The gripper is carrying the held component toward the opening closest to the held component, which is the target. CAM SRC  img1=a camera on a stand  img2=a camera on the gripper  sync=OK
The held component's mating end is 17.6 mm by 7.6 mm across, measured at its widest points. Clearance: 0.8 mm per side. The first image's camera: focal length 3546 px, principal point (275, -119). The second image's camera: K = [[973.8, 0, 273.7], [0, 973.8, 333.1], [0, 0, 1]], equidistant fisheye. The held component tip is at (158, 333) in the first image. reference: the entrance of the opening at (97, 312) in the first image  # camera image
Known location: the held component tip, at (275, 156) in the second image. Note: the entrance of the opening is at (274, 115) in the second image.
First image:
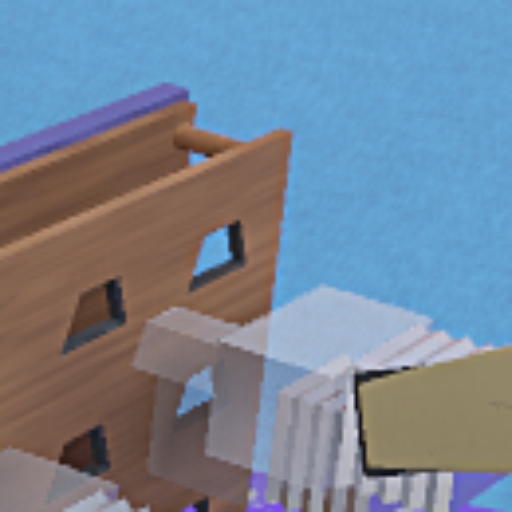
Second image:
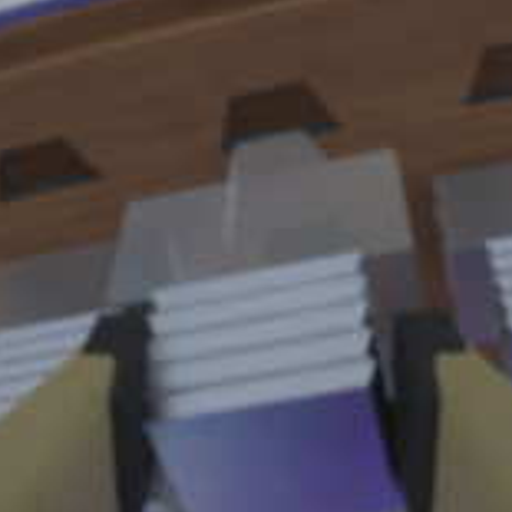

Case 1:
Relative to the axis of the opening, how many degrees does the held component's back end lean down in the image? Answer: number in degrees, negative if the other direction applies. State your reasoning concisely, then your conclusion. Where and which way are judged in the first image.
Tip at (158, 333)
30 mm back along its center line: (304, 380)
If it were straight, that would be at (303, 381)
The difference has a component of 1.2 px up in the image
At about 5.74 px/mm, that's 1.2 / 5.74 = 0.2 mm
Its back end leans asin(0.2 / 30) = 0° that way
Final answer: 0
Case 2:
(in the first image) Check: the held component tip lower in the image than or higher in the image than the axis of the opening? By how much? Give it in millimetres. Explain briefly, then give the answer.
Tip at (158, 333), opening at (97, 312)
Gap along the axis ≈ 13.1 mm
Pushed straight in, it lands at (97, 313)
Its miss has a component of 0.9 px down in the image
Scale that way ≈ 5.57 px/mm
Offset = 0.9 / 5.57 = 0.2 mm
Final answer: 0.2 mm lower
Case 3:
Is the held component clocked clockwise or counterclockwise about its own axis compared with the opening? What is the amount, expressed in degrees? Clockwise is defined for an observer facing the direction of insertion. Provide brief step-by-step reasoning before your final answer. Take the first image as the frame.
Across its tip, its midline runs from (156, 352) to (160, 314)
Matched to the opening, that would run from (156, 352) to (160, 314)
So it's rolled about 0°
Final answer: 0°
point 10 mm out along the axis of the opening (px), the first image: (143, 327)
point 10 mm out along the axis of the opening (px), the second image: (273, 145)
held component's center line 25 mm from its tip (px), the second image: (275, 247)
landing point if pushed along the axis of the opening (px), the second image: (275, 116)
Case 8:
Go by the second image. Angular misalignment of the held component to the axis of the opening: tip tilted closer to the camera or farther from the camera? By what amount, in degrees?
0°
